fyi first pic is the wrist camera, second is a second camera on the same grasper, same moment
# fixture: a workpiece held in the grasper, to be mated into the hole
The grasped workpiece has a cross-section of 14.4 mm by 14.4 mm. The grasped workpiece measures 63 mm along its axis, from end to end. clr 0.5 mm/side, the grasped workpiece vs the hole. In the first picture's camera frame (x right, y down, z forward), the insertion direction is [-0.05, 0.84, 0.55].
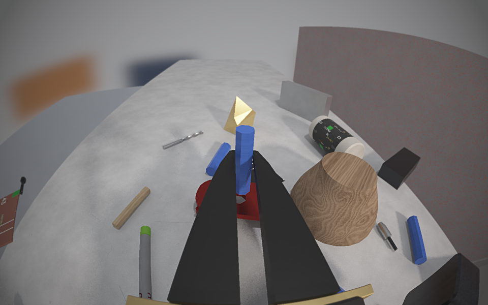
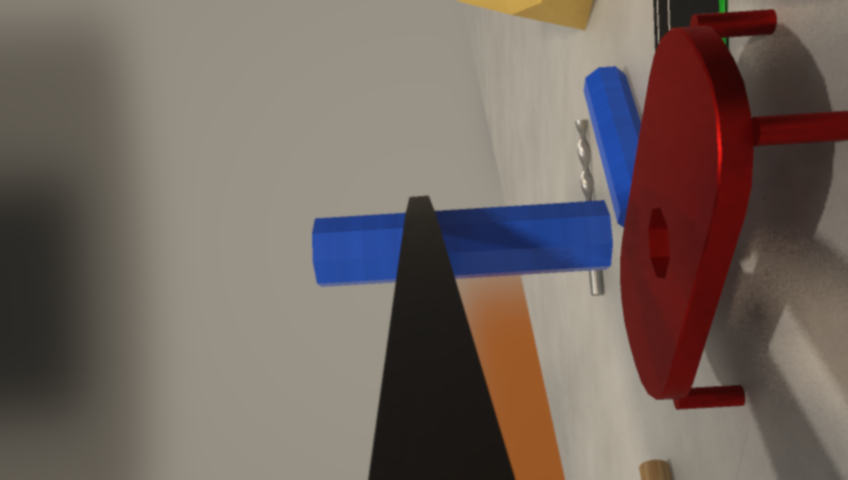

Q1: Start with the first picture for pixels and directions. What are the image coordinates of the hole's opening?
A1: (237, 197)

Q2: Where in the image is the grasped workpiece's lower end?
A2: (241, 189)

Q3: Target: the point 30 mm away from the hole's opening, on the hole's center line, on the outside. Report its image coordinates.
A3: (239, 174)

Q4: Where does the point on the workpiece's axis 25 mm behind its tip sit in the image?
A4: (243, 168)

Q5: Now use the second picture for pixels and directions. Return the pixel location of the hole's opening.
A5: (658, 243)

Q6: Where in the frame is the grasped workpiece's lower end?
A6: (605, 235)

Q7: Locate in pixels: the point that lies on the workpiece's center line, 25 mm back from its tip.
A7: (489, 242)

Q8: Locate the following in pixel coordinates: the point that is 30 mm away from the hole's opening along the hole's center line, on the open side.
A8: (521, 251)

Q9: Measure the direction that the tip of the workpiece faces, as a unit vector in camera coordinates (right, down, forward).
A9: [1.00, -0.06, -0.03]

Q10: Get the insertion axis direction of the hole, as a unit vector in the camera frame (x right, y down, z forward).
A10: [1.00, -0.06, -0.02]

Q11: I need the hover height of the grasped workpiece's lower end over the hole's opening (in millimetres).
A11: 12

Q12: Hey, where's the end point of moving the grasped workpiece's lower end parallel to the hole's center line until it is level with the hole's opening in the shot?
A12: (660, 231)

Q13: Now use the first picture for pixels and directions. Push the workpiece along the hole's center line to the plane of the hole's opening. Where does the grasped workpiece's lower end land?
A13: (241, 198)

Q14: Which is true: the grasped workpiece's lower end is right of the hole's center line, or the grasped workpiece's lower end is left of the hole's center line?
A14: right

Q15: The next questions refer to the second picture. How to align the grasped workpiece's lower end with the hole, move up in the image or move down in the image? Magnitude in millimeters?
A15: 2 mm down

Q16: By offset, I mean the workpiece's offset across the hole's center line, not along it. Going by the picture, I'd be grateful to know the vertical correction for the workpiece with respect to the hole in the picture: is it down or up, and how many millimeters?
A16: Down, 2 mm
